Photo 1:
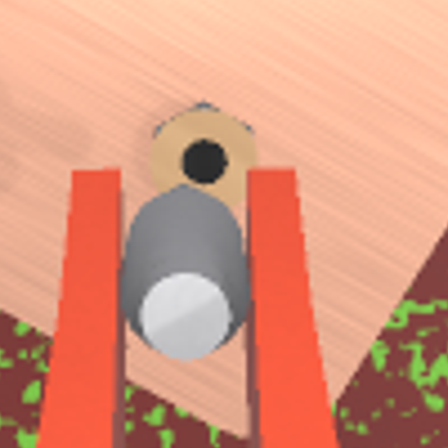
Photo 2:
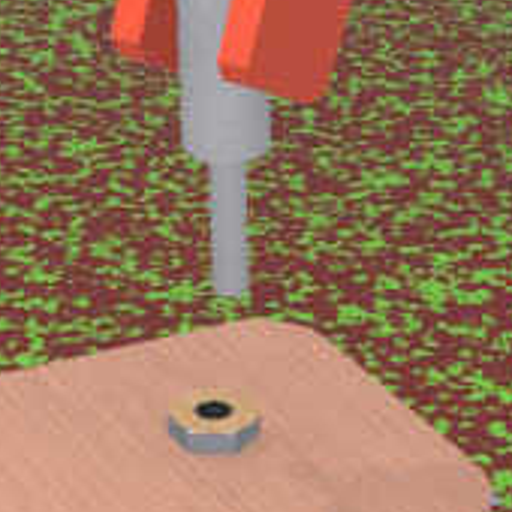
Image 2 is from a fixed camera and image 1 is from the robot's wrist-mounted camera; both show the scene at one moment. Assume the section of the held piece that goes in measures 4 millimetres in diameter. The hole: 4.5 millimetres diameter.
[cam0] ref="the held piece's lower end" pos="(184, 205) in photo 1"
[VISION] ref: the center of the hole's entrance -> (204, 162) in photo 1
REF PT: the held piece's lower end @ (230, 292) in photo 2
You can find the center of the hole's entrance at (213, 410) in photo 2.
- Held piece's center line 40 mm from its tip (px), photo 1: (185, 310)
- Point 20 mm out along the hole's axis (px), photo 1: (207, 215)
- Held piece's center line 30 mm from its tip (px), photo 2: (223, 37)
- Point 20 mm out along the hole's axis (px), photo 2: (214, 252)
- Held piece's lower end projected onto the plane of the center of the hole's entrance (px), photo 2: (229, 414)
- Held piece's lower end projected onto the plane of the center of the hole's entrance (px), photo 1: (183, 164)
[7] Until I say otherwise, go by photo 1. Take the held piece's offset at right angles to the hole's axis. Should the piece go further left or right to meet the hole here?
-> right
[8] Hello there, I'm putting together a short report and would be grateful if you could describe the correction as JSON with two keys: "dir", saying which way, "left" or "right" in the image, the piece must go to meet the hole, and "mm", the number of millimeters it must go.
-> {"dir": "right", "mm": 2}
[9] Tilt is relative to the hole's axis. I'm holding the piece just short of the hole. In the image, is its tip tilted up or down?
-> Down
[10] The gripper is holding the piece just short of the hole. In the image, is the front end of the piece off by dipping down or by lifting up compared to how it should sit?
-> down
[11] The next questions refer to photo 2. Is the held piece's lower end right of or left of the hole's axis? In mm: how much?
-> Right, 2 mm
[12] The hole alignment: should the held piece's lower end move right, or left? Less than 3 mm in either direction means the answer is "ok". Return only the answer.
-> ok
